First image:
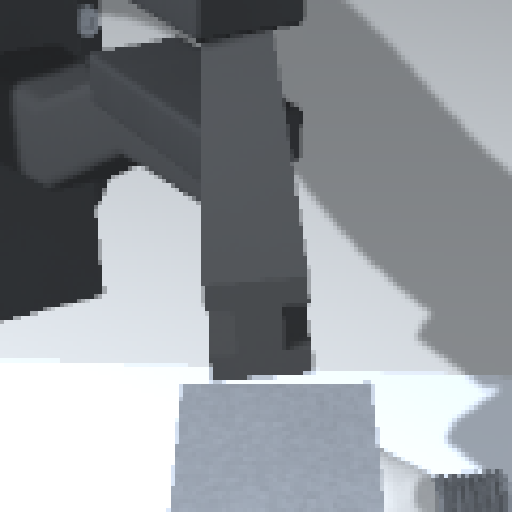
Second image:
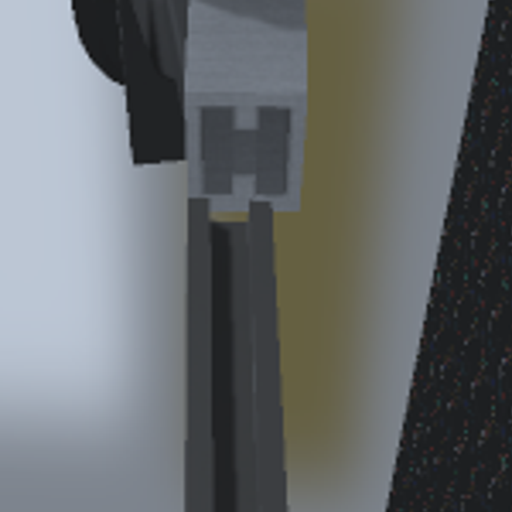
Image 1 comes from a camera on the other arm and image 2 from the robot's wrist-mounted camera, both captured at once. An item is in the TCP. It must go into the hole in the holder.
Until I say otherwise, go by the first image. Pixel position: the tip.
x=259, y=330

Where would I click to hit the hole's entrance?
x=276, y=462

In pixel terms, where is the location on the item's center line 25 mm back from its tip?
x=249, y=206

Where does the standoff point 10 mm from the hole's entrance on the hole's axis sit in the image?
x=276, y=389

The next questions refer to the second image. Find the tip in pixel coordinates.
x=227, y=239

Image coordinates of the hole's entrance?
x=245, y=155

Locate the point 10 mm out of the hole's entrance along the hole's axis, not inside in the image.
x=244, y=214

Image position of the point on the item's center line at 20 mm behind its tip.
x=230, y=370

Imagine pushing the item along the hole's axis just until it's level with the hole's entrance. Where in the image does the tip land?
x=229, y=142

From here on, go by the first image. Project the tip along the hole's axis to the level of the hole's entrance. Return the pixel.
x=257, y=442

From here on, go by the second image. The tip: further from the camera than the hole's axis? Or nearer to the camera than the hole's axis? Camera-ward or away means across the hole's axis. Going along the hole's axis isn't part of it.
nearer

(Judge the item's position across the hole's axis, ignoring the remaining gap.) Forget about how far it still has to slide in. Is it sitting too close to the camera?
Yes

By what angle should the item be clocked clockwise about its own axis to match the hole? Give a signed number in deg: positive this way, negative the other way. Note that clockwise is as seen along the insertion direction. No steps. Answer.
-3

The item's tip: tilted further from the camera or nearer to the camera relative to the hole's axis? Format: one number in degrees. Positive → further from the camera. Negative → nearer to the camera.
+3

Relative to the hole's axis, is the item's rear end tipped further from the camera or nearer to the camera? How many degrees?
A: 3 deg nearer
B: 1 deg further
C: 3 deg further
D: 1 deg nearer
A

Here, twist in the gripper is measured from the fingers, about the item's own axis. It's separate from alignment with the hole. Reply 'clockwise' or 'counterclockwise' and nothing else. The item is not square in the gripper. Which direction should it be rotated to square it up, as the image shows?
counterclockwise

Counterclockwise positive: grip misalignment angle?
-4°

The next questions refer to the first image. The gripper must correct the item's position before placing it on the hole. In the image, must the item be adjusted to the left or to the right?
To the right

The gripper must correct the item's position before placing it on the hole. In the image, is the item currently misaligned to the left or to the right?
To the left
